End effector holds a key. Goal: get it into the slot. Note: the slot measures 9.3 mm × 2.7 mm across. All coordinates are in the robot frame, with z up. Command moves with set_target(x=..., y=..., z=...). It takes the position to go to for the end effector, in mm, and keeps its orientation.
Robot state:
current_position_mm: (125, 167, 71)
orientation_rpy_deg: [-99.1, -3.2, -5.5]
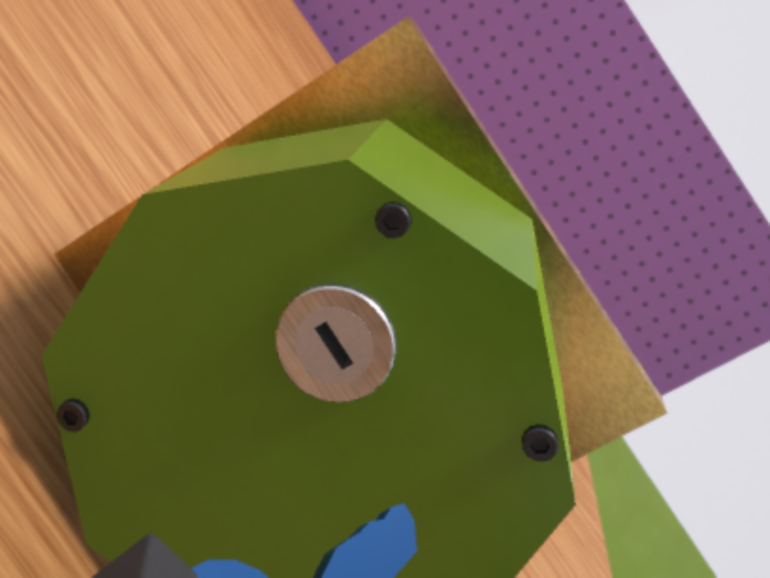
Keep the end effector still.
set_target(x=125, y=167, z=71)
